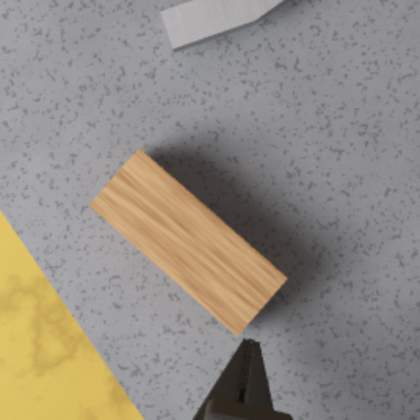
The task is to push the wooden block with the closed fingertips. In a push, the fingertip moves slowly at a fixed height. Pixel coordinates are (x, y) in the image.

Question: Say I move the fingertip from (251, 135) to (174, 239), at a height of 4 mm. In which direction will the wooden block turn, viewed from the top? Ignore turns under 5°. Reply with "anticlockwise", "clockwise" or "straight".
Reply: anticlockwise
